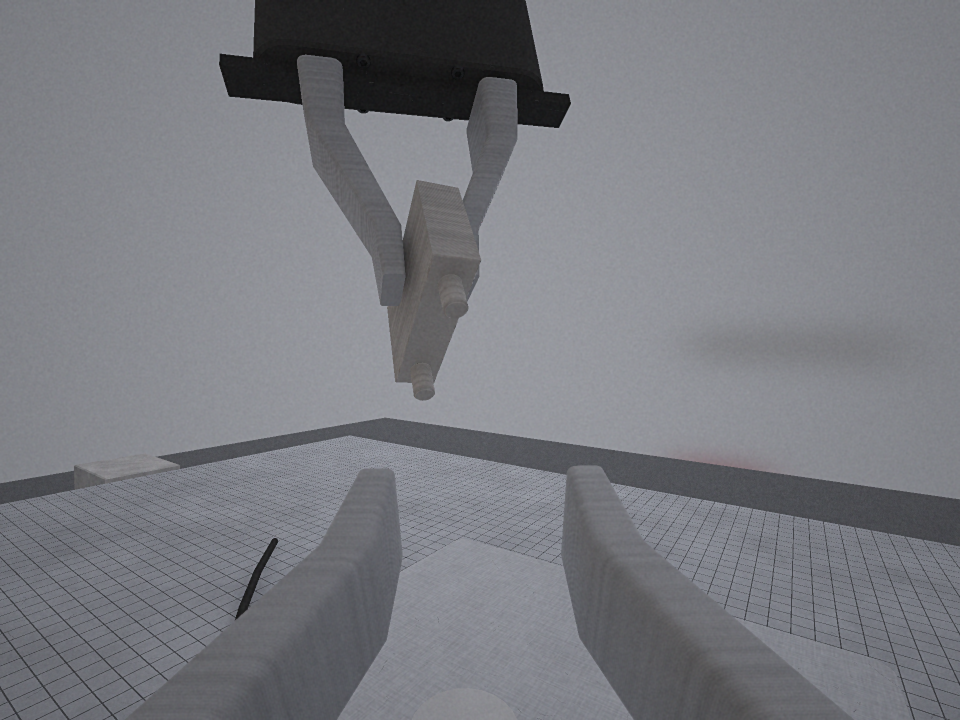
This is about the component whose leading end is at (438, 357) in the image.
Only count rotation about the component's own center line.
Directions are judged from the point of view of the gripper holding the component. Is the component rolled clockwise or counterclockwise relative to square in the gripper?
counterclockwise
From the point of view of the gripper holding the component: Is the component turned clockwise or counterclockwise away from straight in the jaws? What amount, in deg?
counterclockwise, 8°
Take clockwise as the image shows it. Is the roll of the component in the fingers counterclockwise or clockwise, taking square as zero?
clockwise
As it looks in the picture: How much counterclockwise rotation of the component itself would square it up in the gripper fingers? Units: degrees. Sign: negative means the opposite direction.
+8
